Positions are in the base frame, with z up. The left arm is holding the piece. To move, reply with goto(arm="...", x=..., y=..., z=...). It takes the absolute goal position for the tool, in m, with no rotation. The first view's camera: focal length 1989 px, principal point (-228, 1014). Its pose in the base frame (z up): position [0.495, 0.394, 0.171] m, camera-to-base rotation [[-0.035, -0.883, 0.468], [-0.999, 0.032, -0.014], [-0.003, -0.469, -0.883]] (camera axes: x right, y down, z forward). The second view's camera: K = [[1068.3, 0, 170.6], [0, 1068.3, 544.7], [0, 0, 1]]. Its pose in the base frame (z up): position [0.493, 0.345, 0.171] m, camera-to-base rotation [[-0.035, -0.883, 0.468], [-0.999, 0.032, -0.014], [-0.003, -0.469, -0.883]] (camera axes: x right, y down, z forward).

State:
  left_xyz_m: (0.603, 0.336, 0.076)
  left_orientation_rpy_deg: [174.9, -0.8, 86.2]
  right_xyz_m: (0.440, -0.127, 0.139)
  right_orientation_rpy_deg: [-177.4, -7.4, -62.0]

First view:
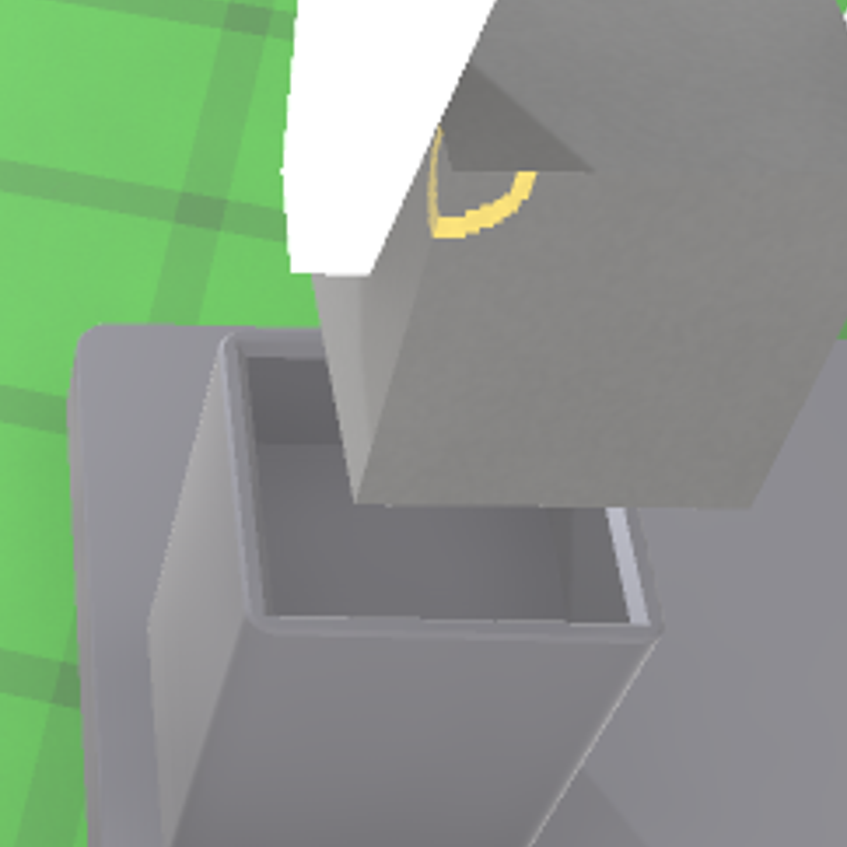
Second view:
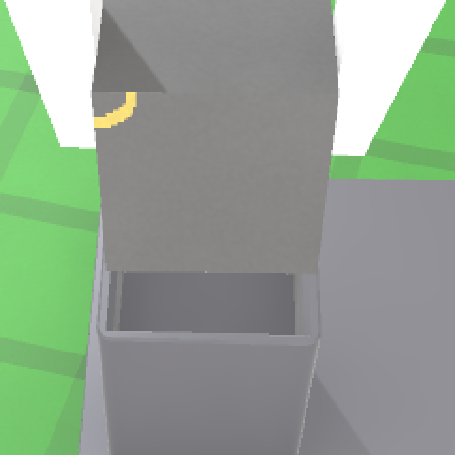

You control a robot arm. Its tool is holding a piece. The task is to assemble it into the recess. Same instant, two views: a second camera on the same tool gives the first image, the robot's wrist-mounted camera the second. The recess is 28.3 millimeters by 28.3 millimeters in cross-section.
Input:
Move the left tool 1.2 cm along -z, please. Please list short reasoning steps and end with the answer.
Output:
Now at (0.603, 0.336, 0.076)
Move by (0.000, 0.000, -0.012)
x: 0.603 + 0.000 = 0.603
y: 0.336 + 0.000 = 0.336
z: 0.076 - 0.012 = 0.064
Answer: goto(arm="left", x=0.603, y=0.336, z=0.064)
